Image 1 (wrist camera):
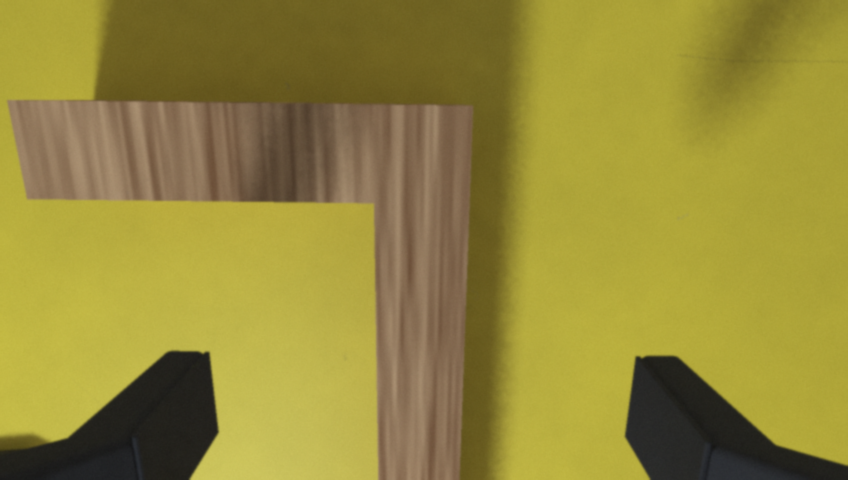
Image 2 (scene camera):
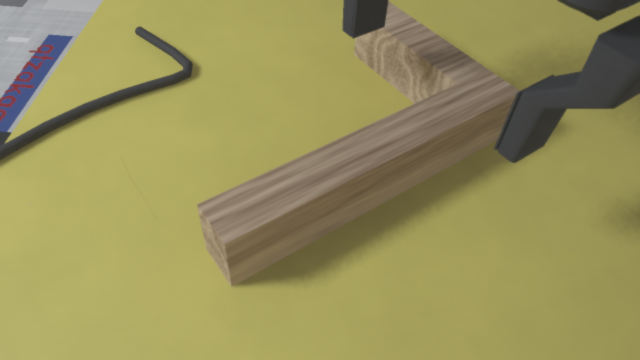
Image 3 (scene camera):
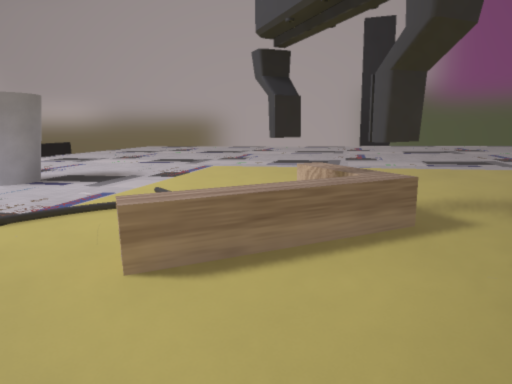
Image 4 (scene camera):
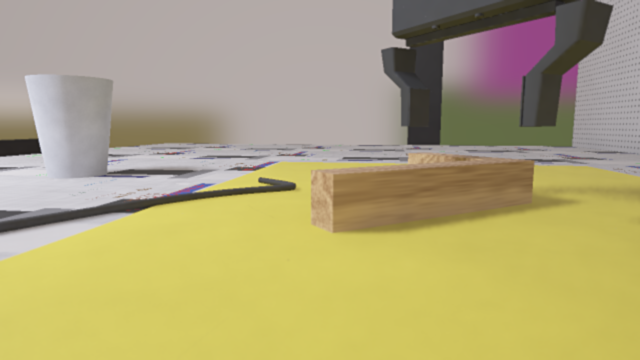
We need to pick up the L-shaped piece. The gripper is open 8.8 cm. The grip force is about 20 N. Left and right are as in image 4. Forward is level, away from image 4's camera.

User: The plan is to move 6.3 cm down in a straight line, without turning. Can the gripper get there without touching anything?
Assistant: No.
